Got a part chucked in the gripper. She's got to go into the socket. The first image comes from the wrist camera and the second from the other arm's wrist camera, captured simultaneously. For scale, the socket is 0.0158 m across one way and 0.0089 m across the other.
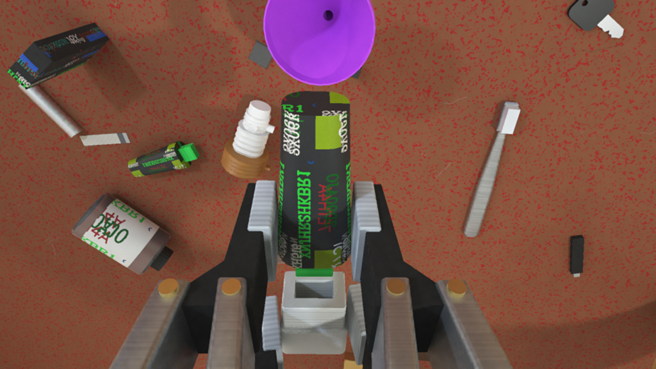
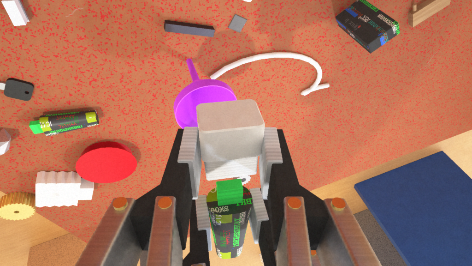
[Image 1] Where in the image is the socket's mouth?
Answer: (314, 288)
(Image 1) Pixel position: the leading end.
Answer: (314, 269)
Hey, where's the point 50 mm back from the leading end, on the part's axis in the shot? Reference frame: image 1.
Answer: (315, 163)
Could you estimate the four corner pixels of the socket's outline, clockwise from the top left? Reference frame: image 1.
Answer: (295, 279), (333, 280), (334, 298), (294, 298)
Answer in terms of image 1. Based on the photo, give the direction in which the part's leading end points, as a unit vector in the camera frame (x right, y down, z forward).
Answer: [-0.03, 0.78, 0.63]
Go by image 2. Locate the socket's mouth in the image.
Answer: (229, 164)
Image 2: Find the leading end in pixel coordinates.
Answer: (229, 184)
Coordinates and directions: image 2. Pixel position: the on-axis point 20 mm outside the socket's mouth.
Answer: (228, 188)
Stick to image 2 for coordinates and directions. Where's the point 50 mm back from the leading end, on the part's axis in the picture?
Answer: (229, 233)
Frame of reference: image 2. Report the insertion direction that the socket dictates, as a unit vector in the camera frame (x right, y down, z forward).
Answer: [0.02, -0.76, -0.65]
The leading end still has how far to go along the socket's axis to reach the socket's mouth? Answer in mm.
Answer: 14.3 mm
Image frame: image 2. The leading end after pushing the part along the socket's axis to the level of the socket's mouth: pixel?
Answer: (229, 166)
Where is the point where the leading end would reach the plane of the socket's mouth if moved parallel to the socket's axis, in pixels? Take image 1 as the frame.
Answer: (314, 292)
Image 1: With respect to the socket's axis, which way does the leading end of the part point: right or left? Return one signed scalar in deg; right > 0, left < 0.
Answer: 0
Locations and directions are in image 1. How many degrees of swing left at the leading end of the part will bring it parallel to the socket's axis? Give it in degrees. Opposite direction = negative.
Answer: 0
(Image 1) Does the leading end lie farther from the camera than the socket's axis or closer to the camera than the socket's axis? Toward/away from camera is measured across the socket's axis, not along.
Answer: Closer
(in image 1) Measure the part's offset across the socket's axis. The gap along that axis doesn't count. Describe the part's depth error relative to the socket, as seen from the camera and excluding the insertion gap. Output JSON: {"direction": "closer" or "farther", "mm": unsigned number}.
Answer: {"direction": "closer", "mm": 1.6}
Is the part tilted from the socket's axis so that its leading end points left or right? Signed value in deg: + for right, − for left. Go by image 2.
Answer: 0
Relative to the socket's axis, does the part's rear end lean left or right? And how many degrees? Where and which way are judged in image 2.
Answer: 0°
